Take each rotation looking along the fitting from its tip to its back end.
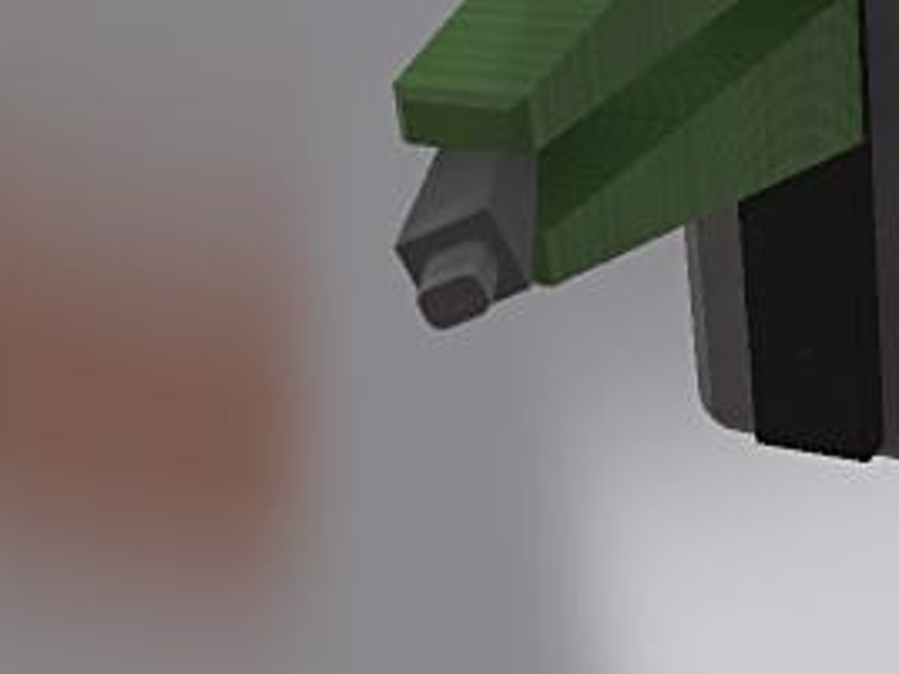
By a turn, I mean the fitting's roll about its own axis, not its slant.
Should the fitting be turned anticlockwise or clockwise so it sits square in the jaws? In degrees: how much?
clockwise, 19°
